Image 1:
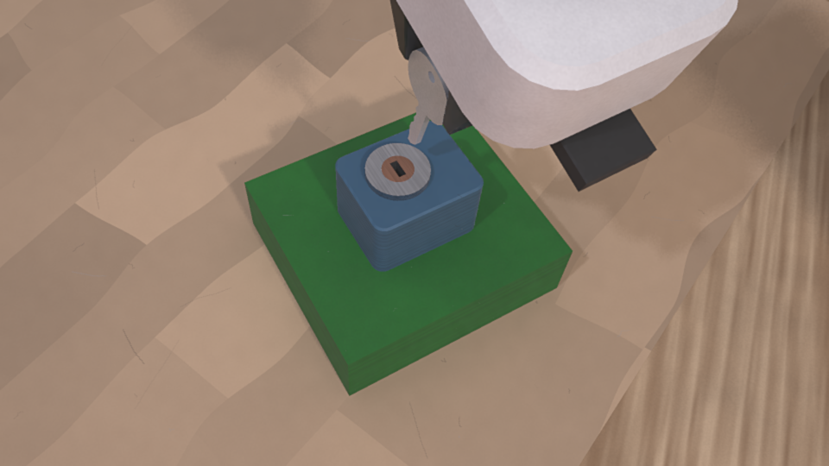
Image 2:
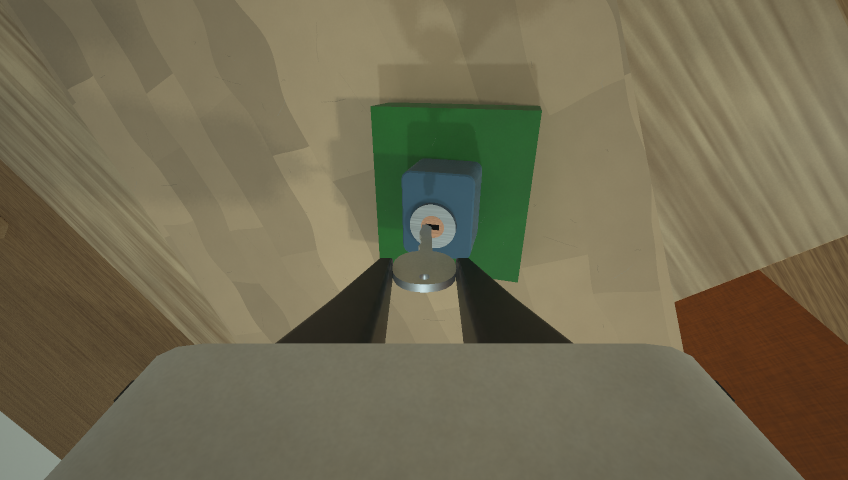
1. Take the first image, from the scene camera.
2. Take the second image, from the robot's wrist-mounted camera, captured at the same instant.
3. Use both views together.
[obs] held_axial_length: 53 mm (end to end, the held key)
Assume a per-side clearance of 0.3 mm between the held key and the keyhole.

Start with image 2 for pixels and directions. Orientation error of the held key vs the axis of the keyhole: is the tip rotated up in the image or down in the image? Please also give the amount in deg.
1° up
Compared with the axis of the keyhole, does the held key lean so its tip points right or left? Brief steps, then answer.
Tip at [424, 226]
50 mm back along its center line: [424, 284]
If it were straight, that would be at [389, 278]
The difference has a component of 34.1 px right
At about 2.6 px/mm, that's 34.1 / 2.6 = 13.1 mm
Its rear end leans asin(13.1 / 50) = 15° that way, so its tip points left
Answer: left
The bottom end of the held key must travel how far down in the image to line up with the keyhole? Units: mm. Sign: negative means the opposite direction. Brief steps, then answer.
Tip at [424, 226], keyhole at [432, 227]
Gap along the axis ≈ 13.7 mm
Pushed straight in, it lands at [431, 216]
Its miss has a component of 10.2 px up in the image
Scale that way ≈ 1.72 px/mm
Offset = 10.2 / 1.72 = 5.9 mm
Answer: +5.9
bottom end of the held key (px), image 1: [412, 139]
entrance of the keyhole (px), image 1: [397, 168]
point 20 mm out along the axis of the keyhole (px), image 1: [400, 135]
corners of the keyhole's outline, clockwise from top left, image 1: [389, 163], [396, 160], [406, 174], [399, 177]
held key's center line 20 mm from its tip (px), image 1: [421, 114]
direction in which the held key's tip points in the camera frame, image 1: [-0.15, 0.32, 0.94]
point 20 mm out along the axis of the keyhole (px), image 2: [422, 242]
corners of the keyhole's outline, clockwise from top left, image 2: [425, 223], [439, 225], [439, 230], [425, 228]
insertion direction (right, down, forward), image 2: [0.26, -0.41, 0.87]
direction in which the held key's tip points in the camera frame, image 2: [0.00, -0.45, 0.89]
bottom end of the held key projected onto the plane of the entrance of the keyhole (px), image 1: [410, 161]
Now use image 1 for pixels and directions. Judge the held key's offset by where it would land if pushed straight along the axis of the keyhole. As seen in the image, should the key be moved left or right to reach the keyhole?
Left
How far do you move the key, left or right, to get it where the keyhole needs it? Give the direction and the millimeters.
4.5 mm left
